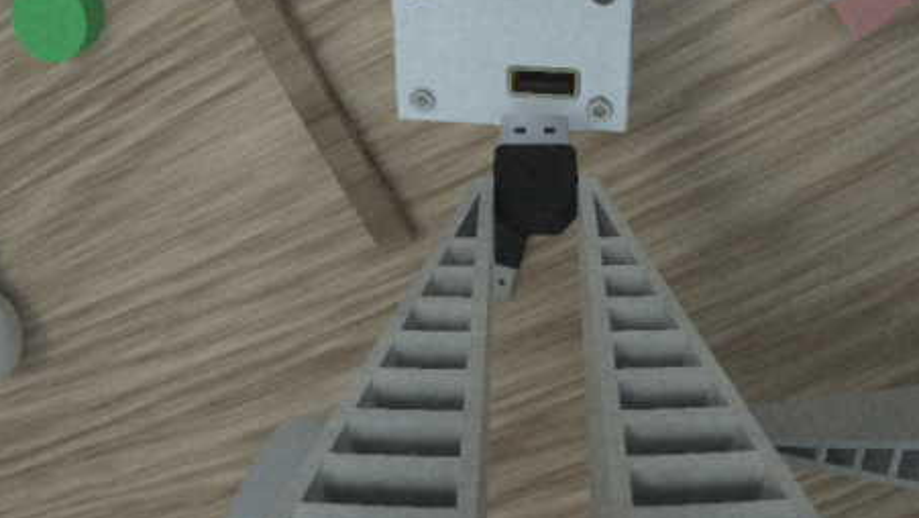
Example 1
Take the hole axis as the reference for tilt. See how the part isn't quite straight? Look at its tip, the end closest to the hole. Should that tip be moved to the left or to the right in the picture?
Right
